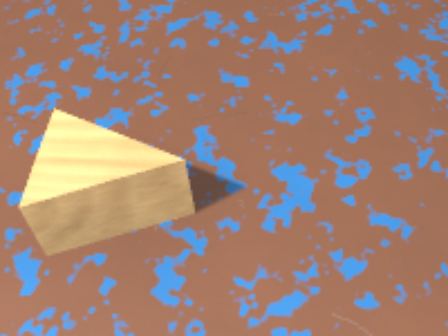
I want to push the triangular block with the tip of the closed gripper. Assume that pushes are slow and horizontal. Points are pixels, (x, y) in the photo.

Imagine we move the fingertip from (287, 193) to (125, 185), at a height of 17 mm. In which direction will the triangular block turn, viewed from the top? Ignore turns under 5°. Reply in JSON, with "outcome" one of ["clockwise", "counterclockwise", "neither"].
{"outcome": "neither"}
